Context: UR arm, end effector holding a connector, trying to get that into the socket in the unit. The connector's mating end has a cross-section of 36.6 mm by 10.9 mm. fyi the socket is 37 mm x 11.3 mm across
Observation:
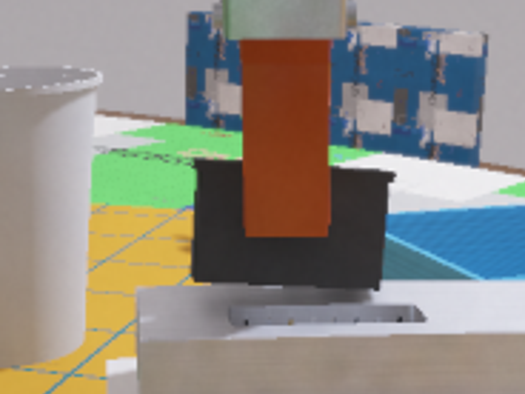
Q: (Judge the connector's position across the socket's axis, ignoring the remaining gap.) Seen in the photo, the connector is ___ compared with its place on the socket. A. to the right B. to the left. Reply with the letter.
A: B
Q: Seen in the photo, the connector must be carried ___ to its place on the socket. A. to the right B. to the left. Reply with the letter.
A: A
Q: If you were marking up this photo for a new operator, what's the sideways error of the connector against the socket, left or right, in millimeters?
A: Left, 8.2 mm
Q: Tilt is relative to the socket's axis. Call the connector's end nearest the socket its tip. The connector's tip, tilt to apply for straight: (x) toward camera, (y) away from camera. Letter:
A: y
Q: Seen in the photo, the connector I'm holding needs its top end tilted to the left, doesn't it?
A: Yes
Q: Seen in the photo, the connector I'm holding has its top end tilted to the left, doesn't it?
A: No
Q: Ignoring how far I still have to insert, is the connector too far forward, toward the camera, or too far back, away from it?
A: It's too far back.
